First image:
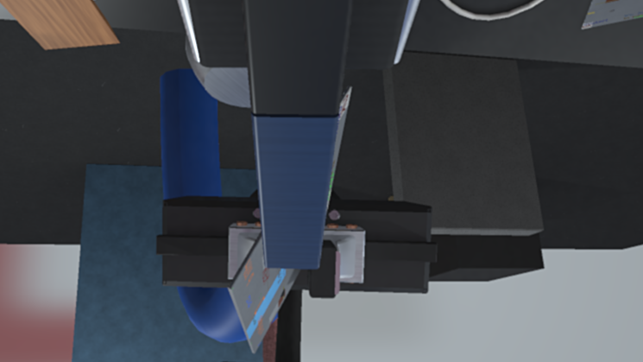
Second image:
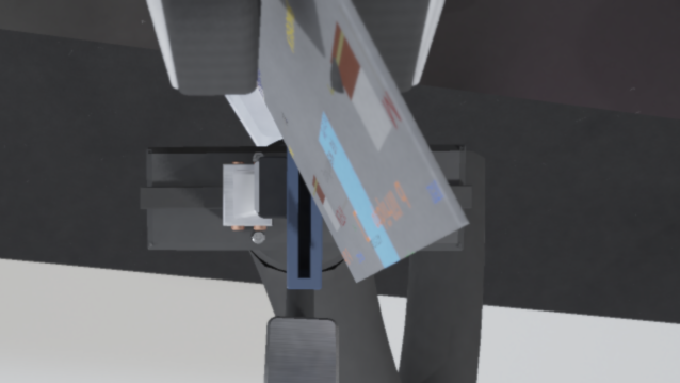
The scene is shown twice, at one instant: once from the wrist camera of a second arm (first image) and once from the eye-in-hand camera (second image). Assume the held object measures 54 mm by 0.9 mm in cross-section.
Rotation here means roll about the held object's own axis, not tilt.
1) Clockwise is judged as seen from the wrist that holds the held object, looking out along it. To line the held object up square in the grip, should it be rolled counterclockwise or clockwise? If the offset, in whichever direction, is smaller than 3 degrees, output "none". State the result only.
Clockwise
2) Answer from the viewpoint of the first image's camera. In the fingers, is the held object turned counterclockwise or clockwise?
Clockwise
